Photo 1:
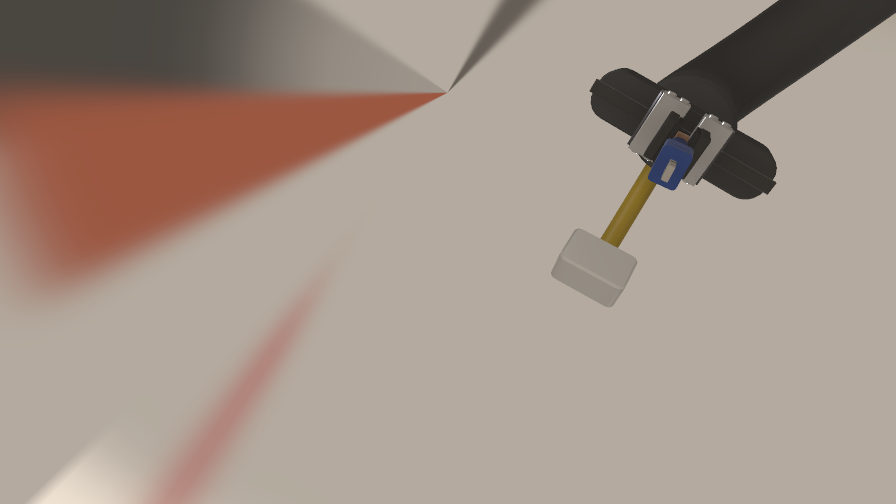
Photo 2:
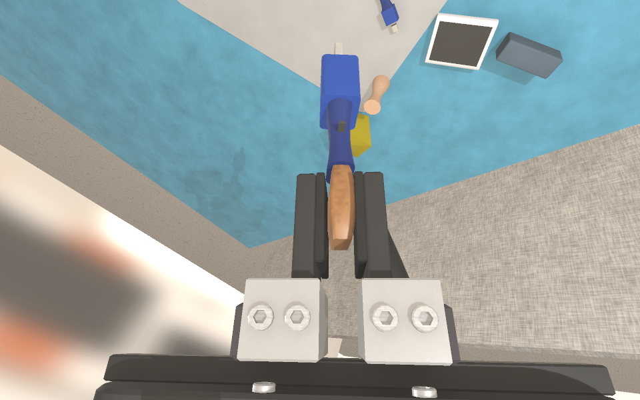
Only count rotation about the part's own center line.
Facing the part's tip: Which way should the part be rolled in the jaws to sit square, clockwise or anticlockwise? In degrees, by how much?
6° clockwise

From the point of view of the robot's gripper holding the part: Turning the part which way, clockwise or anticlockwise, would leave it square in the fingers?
anticlockwise
